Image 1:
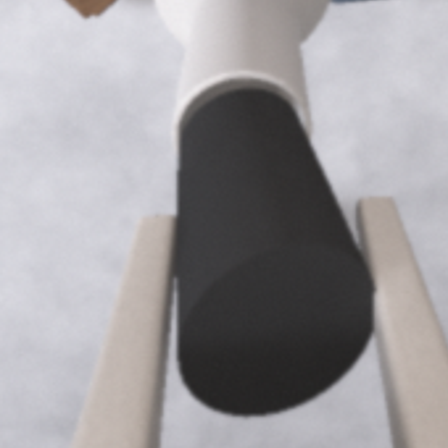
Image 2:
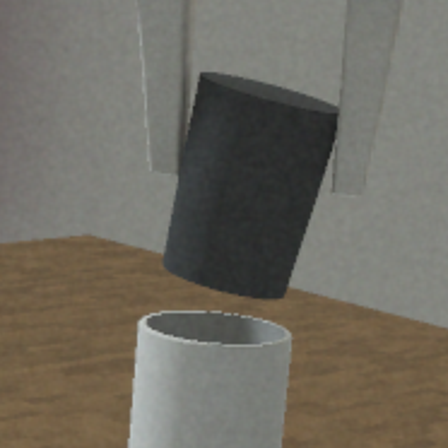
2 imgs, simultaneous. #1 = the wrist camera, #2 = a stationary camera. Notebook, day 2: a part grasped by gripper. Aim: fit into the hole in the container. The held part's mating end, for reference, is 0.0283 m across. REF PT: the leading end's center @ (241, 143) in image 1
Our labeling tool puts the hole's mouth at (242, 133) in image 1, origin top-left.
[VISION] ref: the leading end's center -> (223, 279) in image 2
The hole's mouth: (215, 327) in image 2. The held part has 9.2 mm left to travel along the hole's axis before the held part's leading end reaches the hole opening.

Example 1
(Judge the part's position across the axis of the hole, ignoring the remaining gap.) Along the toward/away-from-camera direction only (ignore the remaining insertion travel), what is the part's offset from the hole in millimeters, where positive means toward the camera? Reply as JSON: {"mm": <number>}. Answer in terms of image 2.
{"mm": -5.1}
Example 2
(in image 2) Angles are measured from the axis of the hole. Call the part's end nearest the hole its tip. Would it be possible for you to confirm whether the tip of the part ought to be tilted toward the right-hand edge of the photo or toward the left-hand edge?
It ought to be tilted toward the right-hand edge.
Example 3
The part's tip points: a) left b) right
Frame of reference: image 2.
a
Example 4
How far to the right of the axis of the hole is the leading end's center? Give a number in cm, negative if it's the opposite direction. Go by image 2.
0.07
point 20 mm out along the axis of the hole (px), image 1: (241, 207)
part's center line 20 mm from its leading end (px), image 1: (258, 222)
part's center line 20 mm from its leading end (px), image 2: (248, 185)
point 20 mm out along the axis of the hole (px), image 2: (224, 231)
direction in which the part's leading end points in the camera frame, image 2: [-0.26, 0.93, 0.25]
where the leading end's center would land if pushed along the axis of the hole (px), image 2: (219, 322)
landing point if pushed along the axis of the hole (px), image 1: (241, 113)
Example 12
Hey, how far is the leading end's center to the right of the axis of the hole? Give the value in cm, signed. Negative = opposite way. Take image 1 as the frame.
-0.02
